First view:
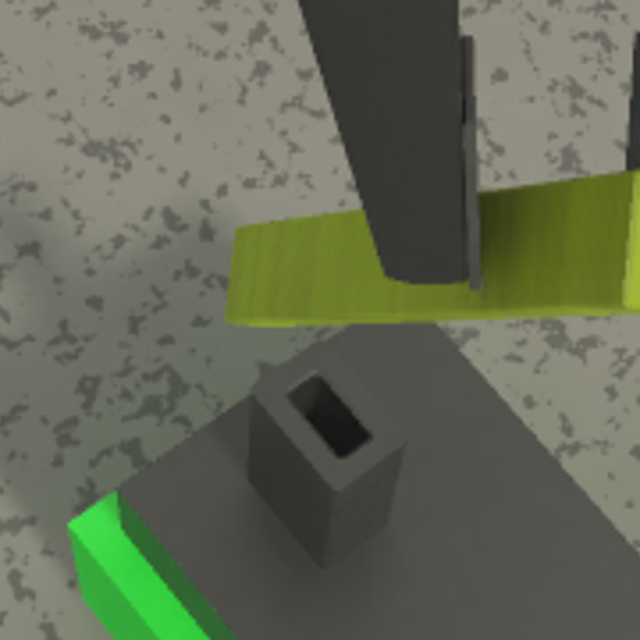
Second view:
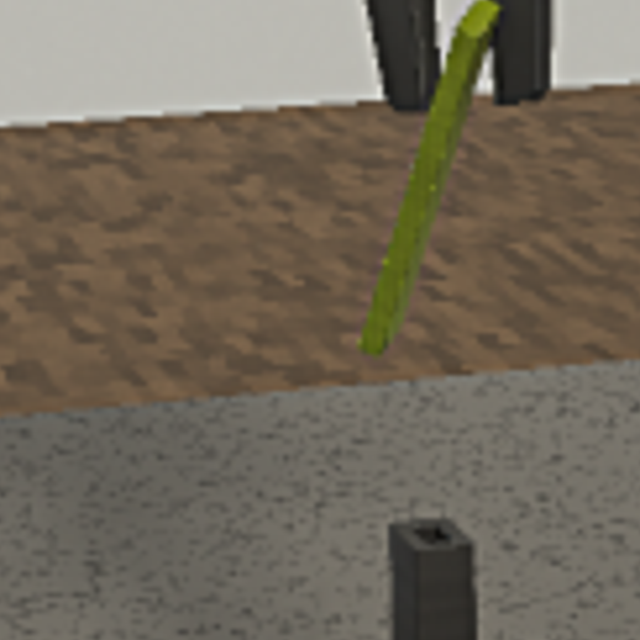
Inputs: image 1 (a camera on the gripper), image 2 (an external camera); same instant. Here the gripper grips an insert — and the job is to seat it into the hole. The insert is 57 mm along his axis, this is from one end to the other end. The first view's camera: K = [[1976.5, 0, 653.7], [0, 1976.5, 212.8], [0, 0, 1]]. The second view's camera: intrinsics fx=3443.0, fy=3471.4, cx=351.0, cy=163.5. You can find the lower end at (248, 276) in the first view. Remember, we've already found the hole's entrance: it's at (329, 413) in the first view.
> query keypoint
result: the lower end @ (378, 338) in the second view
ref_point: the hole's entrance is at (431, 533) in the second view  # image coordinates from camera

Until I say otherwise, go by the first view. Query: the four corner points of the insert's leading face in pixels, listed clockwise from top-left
(234, 225), (274, 231), (262, 328), (222, 323)

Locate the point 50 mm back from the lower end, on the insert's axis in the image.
(589, 247)

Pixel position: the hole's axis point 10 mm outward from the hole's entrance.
(335, 370)

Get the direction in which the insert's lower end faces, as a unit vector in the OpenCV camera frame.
[-0.57, 0.06, 0.82]

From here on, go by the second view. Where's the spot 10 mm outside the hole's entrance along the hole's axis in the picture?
(430, 462)

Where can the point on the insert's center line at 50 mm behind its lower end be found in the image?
(465, 57)

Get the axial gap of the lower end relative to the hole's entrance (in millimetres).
26.3 mm

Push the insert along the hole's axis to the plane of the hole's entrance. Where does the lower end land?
(382, 525)

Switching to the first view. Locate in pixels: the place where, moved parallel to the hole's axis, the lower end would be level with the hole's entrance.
(244, 403)

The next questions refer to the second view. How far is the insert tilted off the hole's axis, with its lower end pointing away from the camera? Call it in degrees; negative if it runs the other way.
29

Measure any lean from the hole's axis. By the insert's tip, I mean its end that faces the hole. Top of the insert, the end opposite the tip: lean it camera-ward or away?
Away

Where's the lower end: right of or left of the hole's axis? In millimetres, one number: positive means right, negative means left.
-6.8

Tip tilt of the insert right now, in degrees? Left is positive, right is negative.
+14°

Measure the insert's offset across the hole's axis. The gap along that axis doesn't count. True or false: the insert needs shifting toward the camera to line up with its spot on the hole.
True

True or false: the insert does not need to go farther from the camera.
True

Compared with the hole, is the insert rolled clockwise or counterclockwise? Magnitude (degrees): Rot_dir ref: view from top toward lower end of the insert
Clockwise, 39 degrees

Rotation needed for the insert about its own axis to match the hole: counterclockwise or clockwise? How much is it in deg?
Counterclockwise, 39 degrees

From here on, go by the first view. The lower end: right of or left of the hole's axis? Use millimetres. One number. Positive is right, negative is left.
-7.7

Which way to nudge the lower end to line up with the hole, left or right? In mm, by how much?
Right, 7.7 mm
